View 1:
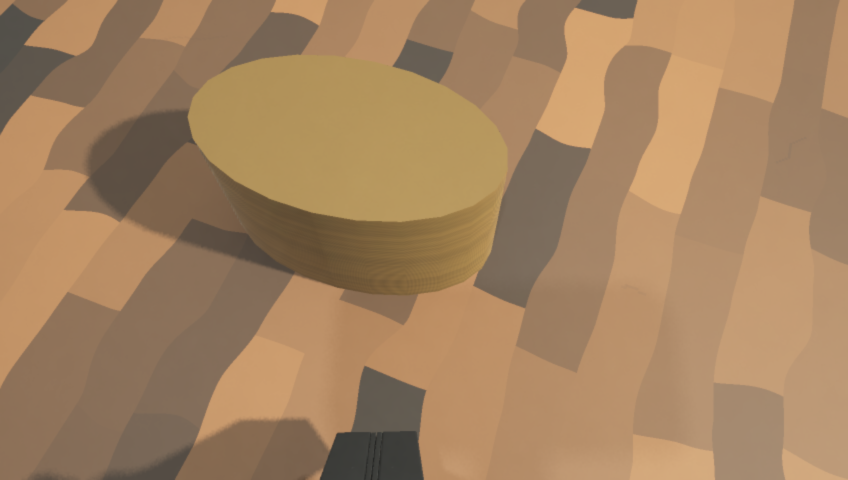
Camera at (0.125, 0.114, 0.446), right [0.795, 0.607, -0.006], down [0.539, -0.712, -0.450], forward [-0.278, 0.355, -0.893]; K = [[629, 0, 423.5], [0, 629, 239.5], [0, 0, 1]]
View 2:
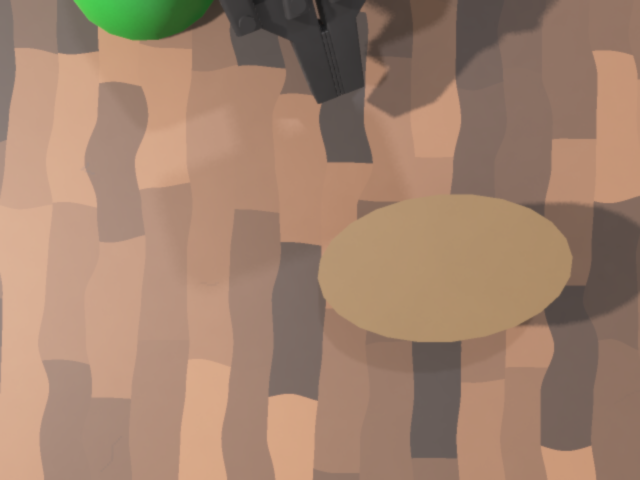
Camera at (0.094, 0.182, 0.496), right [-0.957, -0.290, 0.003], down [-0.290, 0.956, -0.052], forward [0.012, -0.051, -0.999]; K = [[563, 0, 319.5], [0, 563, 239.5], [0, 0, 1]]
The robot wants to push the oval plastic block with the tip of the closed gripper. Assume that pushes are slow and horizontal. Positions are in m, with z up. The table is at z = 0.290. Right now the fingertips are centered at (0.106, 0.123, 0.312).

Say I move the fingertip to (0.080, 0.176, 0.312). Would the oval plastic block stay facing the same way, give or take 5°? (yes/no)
no
